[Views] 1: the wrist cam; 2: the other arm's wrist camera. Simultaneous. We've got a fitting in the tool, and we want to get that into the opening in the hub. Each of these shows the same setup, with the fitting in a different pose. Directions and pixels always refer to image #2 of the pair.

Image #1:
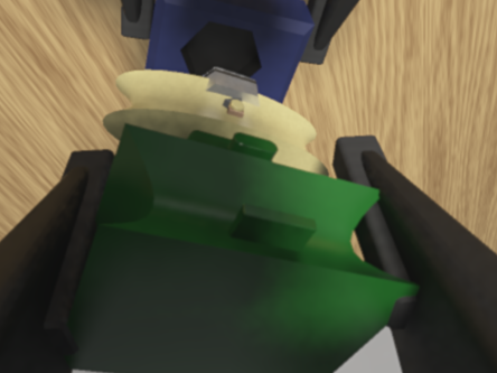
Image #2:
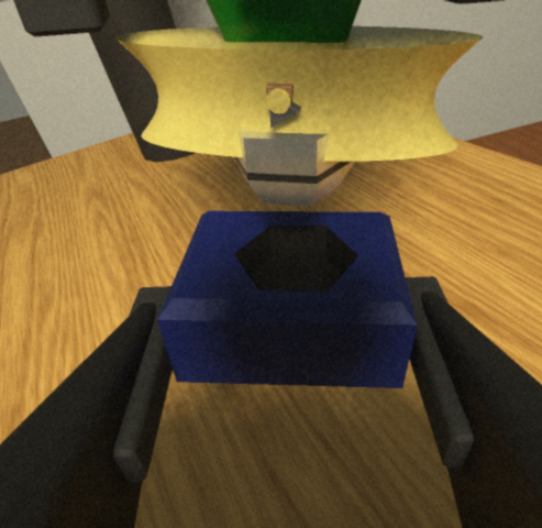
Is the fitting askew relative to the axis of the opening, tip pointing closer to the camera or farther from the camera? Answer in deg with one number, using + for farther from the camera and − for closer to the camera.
+1

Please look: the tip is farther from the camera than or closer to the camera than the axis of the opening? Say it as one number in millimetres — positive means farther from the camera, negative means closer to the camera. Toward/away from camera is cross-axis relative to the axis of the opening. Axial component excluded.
+1.7
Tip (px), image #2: (293, 185)
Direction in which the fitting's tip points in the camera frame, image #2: [0.03, 0.78, 0.63]

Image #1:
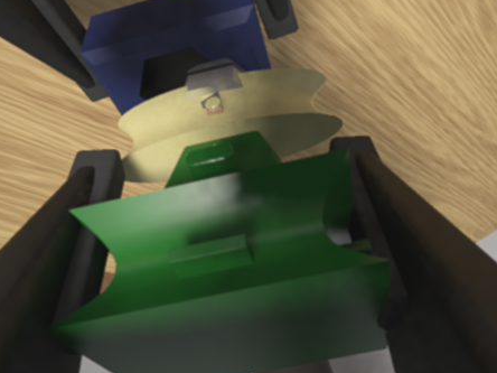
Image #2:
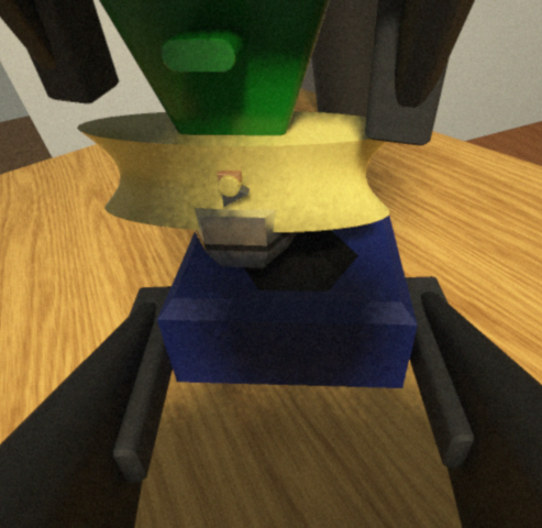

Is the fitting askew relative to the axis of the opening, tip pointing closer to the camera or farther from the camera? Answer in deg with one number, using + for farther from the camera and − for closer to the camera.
0

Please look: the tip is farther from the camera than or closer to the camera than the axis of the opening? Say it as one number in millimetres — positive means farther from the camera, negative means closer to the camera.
+1.9
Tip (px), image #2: (248, 245)
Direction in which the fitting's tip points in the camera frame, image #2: [0.02, 0.79, 0.62]

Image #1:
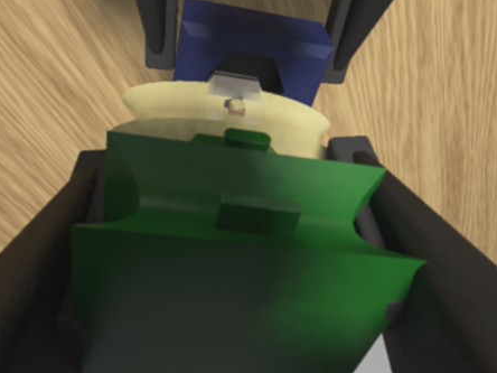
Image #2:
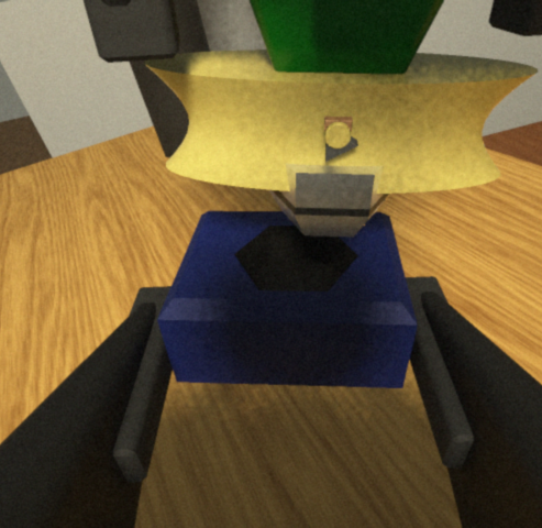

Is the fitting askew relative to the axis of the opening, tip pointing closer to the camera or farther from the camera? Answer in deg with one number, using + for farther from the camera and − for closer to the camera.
+2

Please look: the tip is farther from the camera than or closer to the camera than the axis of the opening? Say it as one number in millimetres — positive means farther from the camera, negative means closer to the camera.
-2.5
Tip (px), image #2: (328, 212)
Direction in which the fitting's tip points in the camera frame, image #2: [-0.01, 0.76, 0.64]

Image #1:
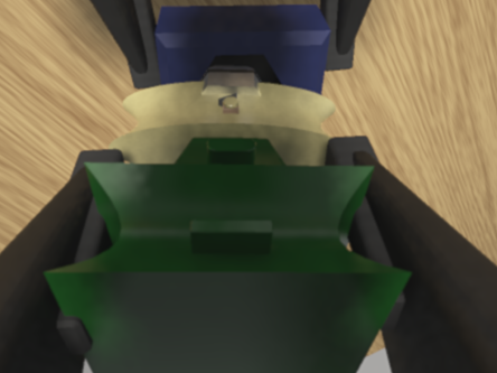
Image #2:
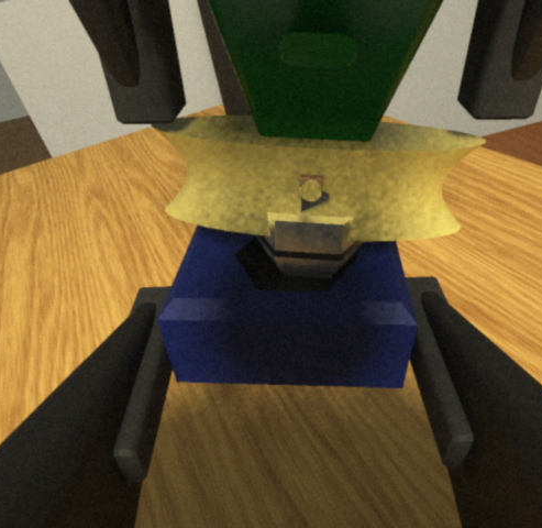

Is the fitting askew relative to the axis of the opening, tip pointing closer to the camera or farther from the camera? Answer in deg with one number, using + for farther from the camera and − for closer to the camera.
-3

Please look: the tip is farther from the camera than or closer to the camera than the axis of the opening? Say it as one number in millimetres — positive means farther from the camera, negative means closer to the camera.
-1.2
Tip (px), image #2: (308, 256)
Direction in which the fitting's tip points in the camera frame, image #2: [-0.03, 0.82, 0.57]

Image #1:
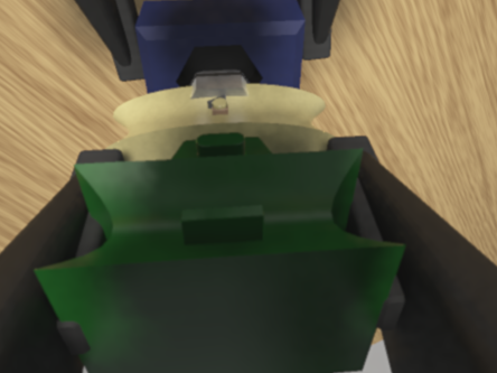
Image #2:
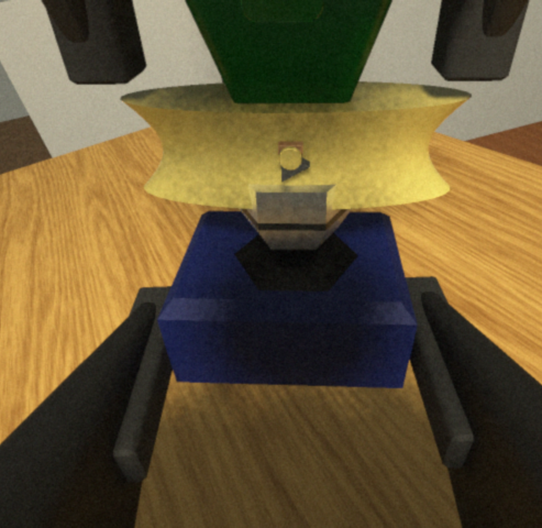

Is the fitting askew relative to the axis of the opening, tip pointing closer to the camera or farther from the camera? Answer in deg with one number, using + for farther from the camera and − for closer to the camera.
0

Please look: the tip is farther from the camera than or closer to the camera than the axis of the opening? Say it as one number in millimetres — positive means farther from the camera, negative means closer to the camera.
0.0
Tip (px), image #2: (295, 227)
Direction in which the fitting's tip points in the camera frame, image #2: [0.02, 0.79, 0.62]
